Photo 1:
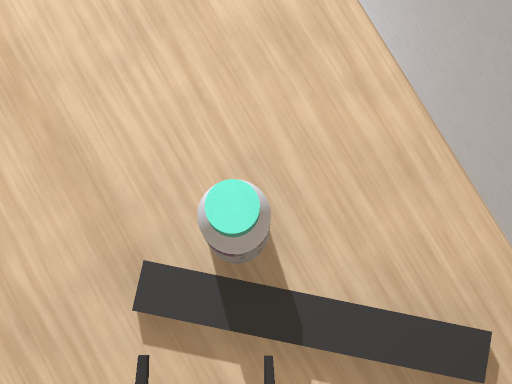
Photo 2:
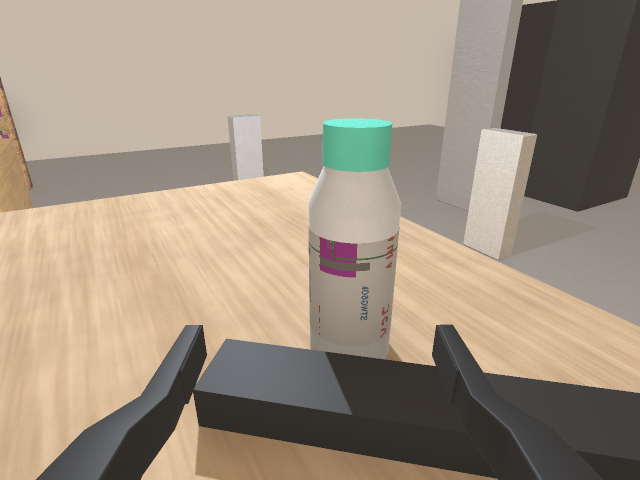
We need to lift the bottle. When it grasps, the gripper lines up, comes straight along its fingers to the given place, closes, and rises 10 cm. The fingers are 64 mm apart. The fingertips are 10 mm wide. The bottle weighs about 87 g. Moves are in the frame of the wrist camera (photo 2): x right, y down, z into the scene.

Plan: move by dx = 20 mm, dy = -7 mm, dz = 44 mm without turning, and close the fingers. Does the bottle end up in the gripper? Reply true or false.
false

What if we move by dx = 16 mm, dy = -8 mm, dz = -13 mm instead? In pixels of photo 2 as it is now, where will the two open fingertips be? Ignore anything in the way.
(253, 322) and (512, 322)

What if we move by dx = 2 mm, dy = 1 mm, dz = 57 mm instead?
(248, 308) and (399, 308)

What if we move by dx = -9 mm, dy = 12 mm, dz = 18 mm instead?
(193, 364) and (390, 364)

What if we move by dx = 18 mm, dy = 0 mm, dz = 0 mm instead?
(269, 340) and (497, 340)
